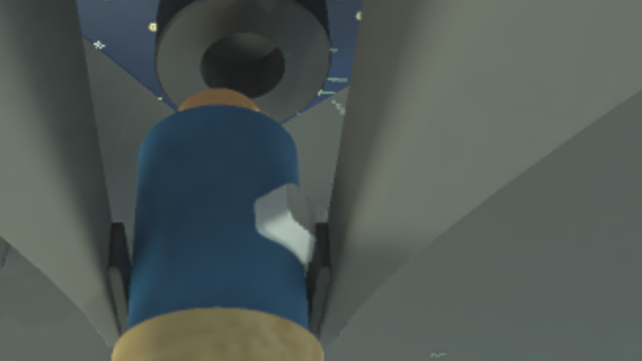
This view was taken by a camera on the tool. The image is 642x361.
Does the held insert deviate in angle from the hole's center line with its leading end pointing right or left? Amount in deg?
0°
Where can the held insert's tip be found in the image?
(218, 119)
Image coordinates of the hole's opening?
(242, 68)
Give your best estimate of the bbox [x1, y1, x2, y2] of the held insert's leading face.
[177, 88, 258, 147]
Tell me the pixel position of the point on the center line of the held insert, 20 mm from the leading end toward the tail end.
(218, 238)
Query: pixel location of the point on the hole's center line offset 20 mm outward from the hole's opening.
(244, 178)
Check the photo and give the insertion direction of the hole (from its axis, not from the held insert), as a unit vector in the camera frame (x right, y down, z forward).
[0.00, -0.88, 0.47]
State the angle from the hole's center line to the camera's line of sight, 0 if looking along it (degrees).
42
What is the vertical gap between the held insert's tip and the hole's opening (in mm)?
9.1
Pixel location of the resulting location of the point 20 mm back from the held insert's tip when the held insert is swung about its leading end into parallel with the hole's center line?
(218, 238)
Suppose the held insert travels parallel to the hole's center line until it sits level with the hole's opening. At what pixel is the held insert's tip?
(218, 71)
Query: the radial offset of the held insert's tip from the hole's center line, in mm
3.5
